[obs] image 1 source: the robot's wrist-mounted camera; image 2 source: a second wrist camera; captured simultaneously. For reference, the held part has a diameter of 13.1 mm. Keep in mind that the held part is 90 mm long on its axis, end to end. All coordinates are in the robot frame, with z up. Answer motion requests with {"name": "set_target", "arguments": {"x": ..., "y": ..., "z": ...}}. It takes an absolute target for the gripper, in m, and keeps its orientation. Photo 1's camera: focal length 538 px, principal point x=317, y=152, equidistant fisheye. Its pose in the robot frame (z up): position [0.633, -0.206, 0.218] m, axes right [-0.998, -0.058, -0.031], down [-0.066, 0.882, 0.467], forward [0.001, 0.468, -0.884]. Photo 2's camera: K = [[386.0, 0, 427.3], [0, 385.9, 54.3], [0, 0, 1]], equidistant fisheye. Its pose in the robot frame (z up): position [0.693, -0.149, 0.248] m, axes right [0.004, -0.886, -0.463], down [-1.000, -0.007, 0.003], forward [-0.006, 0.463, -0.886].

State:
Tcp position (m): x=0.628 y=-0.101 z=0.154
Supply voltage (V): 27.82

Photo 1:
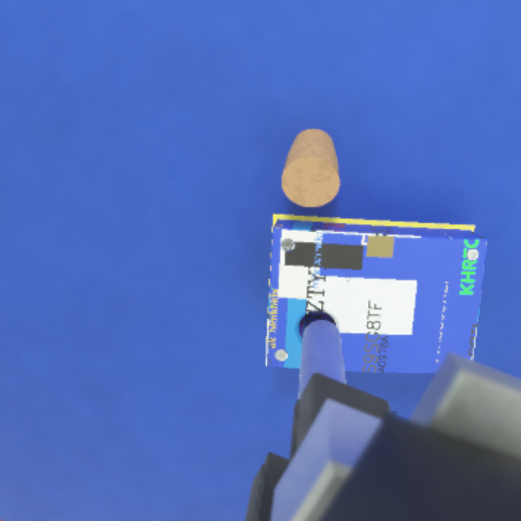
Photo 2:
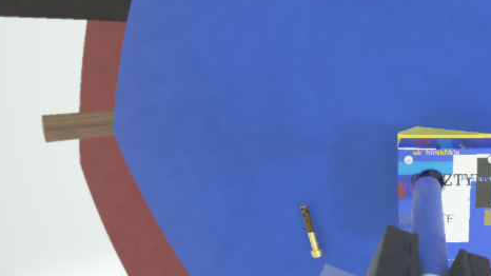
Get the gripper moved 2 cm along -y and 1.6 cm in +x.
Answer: {"name": "set_target", "arguments": {"x": 0.644, "y": -0.121, "z": 0.154}}
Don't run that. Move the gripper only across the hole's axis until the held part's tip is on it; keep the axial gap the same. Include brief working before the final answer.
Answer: Now at x=0.628 y=-0.101 z=0.154
Move by x=0.002 y=-0.001 z=-0.001
x: 0.628 + 0.002 = 0.630
y: -0.101 - 0.001 = -0.102
z: 0.154 - 0.001 = 0.153
Answer: {"name": "set_target", "arguments": {"x": 0.630, "y": -0.102, "z": 0.153}}
